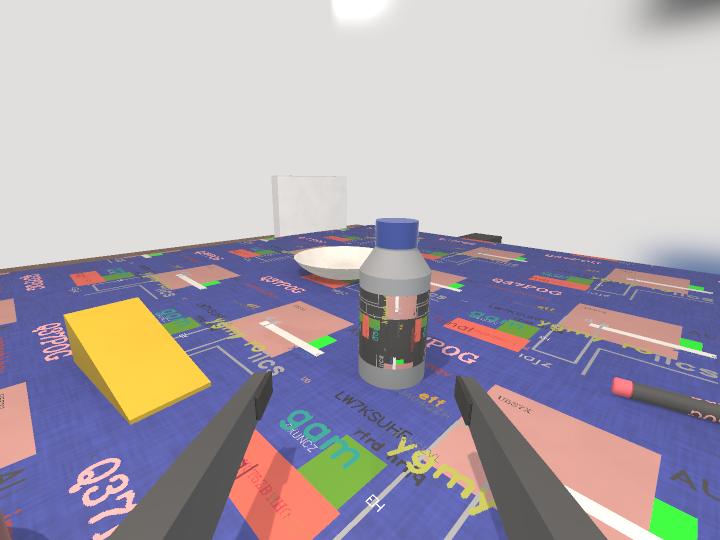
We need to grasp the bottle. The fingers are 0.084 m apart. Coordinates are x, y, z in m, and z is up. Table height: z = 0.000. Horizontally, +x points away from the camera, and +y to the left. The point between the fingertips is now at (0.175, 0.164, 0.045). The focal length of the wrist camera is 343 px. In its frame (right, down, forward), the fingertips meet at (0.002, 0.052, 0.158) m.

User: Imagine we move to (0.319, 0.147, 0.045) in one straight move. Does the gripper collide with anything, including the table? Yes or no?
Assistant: No

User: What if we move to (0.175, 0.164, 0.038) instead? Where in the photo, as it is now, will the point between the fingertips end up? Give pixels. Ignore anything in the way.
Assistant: (363, 396)

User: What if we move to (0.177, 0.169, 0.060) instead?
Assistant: (354, 352)

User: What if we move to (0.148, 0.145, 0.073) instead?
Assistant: (417, 360)

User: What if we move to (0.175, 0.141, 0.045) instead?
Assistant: (414, 383)

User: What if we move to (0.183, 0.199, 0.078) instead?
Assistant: (287, 310)

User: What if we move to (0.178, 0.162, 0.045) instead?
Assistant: (368, 380)

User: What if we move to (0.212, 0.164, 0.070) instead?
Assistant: (363, 304)
